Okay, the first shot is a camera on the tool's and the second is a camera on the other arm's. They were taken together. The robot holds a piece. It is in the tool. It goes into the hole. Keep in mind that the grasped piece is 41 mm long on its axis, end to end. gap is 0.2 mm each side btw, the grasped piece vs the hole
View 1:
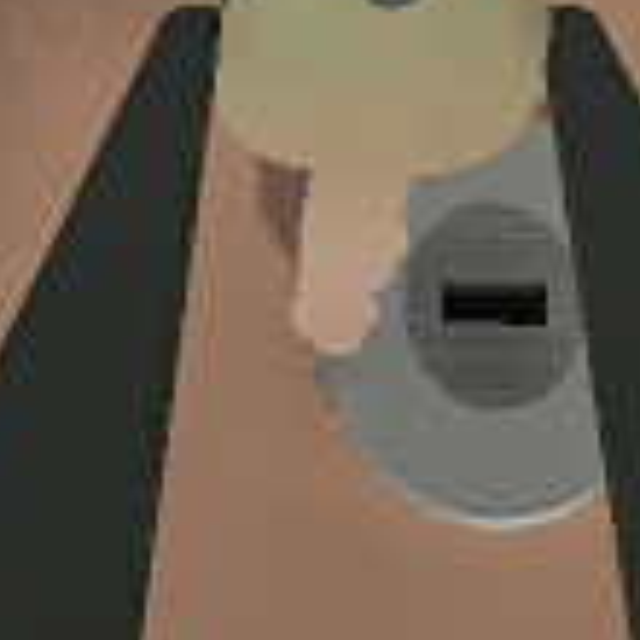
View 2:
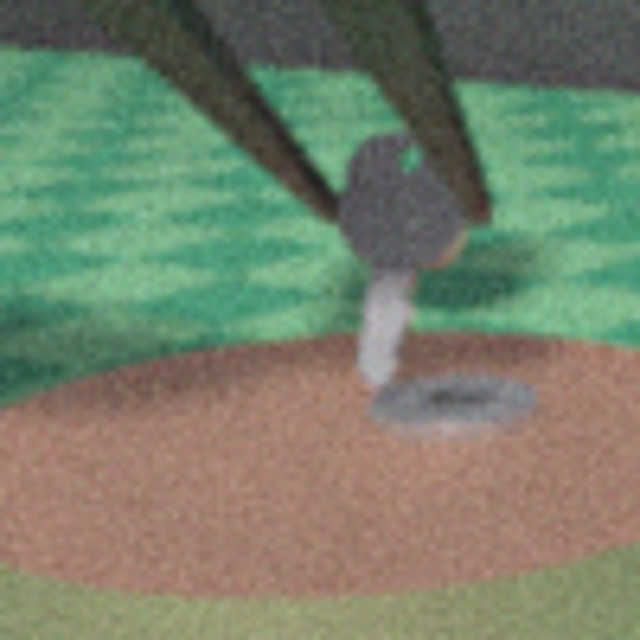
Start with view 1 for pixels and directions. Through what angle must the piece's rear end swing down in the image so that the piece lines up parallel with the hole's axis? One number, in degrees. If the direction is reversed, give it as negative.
21.0
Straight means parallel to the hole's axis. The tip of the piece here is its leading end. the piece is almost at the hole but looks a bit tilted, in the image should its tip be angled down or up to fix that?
its tip should be angled up.
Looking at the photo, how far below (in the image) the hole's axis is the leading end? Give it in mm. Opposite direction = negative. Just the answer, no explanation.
3
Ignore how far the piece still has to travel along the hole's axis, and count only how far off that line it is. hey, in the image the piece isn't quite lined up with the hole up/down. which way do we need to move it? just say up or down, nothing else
up
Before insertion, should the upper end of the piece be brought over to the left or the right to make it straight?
left
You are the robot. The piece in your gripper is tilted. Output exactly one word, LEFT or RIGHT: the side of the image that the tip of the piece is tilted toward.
LEFT
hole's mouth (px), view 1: (493, 303)
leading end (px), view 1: (340, 338)
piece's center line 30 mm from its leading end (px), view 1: (381, 36)
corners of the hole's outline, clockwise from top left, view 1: (440, 280), (545, 283), (547, 325), (440, 322)
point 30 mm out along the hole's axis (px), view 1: (533, 169)
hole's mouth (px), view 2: (453, 398)
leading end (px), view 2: (379, 387)
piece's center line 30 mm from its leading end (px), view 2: (405, 200)
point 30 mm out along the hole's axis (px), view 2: (443, 211)
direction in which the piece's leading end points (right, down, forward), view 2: [-0.14, 0.98, -0.12]
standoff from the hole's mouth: 2 mm
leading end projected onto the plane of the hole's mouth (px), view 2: (380, 398)
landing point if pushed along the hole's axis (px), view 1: (339, 345)
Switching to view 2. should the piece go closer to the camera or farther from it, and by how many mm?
closer to the camera, 2 mm
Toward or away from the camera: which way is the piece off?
Away from the camera
